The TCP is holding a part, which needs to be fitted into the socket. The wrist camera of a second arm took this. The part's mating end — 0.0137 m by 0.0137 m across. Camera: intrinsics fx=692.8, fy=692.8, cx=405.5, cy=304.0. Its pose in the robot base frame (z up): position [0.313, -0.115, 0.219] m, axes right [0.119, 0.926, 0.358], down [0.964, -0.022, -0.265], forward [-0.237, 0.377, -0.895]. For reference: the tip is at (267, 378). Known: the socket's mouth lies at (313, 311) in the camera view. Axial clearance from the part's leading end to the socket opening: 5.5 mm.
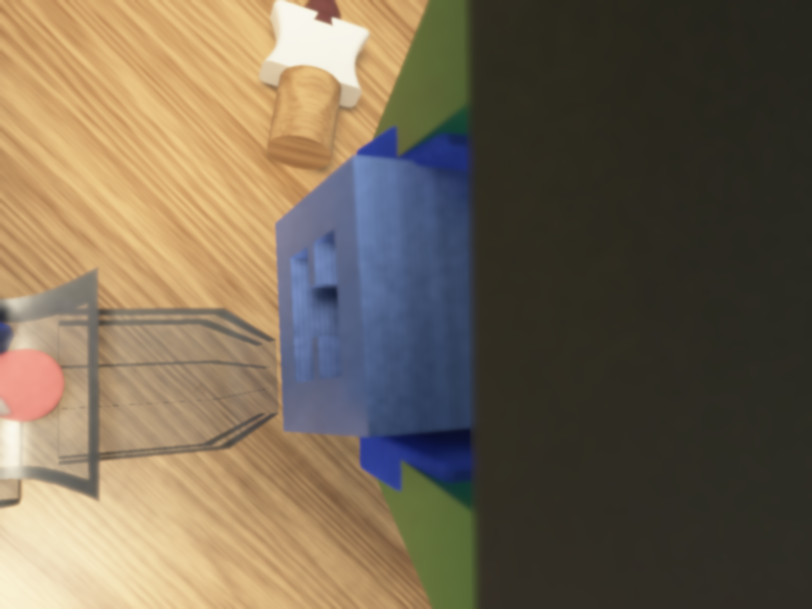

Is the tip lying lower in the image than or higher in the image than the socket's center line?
Lower
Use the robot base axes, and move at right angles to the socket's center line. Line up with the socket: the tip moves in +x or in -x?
-x
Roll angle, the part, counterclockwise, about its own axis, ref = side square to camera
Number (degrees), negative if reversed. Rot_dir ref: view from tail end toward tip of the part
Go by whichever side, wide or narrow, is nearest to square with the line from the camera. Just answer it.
2
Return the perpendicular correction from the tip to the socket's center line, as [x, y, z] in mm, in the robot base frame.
[-7.2, 0.1, 1.5]
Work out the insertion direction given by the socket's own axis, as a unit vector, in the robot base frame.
[0.00, 1.00, -0.08]
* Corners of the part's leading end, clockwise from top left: (257, 346), (275, 339), (278, 413), (259, 413)
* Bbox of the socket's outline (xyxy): [290, 230, 341, 381]
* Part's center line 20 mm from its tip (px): (65, 387)
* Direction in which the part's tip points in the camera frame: [0.89, 0.00, 0.45]
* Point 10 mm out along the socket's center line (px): (225, 311)
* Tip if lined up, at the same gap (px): (266, 311)
